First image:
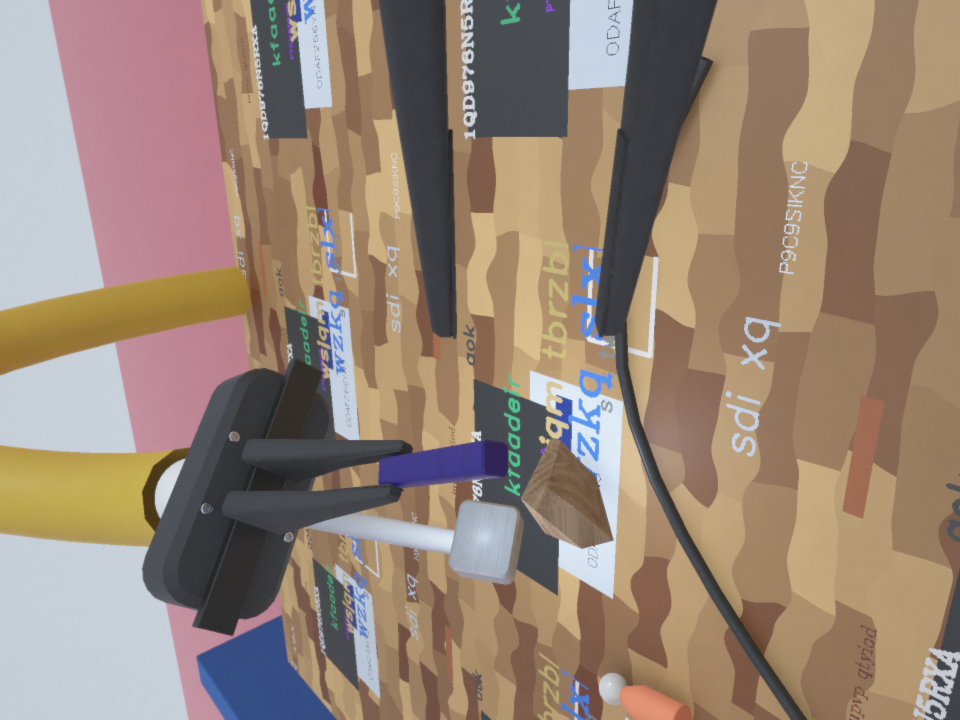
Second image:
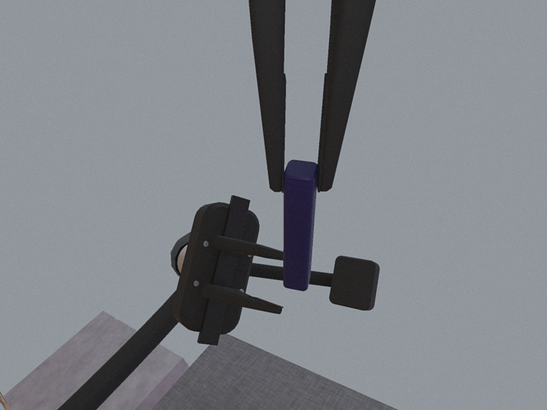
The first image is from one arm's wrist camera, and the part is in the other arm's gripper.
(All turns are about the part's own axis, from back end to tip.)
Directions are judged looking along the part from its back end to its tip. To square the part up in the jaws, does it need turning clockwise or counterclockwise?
counterclockwise

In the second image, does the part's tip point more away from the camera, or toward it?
away

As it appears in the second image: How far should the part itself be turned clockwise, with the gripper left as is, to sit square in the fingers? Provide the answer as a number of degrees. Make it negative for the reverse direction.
-15

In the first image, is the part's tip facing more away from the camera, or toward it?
toward
